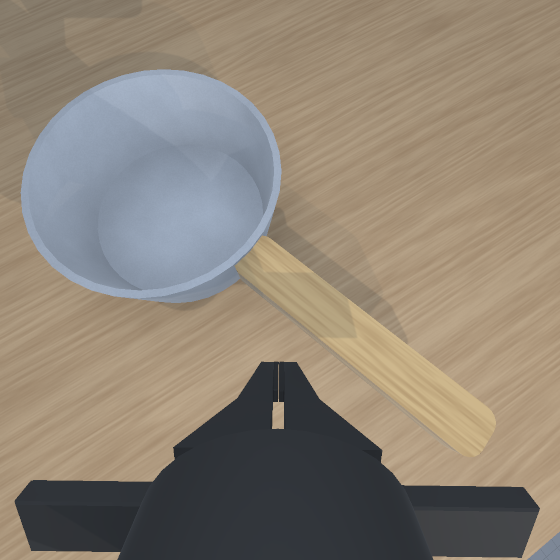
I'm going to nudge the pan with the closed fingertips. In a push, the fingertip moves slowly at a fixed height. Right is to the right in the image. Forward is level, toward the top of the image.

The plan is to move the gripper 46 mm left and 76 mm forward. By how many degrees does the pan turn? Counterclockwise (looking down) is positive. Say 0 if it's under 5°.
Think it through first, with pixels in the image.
The push goes from (278, 366) to (184, 204).
In the image, it goes mostly up.
The center of mass is at (185, 213). Projected to the push's height, it's at (171, 190).
The push's line passes through the center of mass.
Pushing up, through the center of mass, slides it with almost no turn.
Answer: 0

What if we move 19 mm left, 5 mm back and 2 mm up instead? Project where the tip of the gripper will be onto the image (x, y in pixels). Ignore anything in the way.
(233, 378)

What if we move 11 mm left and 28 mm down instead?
(256, 366)
